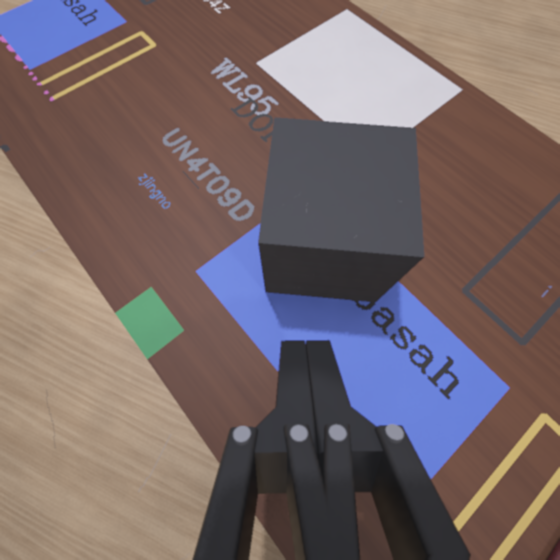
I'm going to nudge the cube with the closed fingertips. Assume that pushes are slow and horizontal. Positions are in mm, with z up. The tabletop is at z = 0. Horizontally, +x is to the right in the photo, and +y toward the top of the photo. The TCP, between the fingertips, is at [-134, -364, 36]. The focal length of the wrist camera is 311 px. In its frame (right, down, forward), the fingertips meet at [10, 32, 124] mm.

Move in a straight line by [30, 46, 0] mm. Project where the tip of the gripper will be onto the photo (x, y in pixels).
[368, 254]

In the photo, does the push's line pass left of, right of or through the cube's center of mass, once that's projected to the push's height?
Right of it

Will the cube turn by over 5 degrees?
Yes

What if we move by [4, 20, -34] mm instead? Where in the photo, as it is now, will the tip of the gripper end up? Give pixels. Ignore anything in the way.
[305, 327]

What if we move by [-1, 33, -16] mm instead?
[299, 293]

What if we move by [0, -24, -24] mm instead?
[302, 421]
